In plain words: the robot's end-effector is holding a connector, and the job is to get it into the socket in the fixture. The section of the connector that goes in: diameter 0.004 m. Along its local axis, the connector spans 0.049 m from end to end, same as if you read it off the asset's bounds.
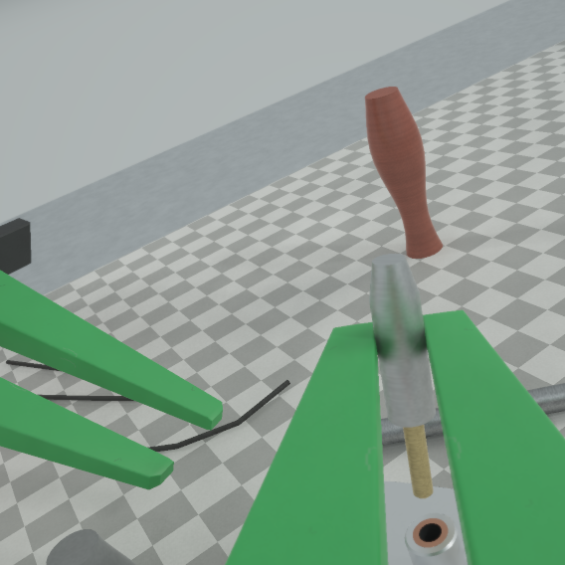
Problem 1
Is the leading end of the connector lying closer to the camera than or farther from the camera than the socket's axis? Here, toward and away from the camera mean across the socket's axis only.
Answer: farther

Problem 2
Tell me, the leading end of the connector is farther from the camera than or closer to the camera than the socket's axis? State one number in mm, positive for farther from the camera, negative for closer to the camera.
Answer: 5.4

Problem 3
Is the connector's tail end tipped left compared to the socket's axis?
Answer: no

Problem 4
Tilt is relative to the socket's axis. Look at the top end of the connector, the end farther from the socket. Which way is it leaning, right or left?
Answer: Right

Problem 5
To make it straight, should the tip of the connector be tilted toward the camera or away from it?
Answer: The tip should be tilted 6° away from the camera.
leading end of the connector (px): (423, 494)
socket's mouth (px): (430, 532)
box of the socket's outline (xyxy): [418, 523, 441, 542]
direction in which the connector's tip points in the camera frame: [0.15, 0.94, 0.30]
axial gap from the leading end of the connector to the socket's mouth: 4.4 mm
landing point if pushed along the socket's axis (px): (428, 510)
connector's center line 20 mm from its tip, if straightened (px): (397, 415)
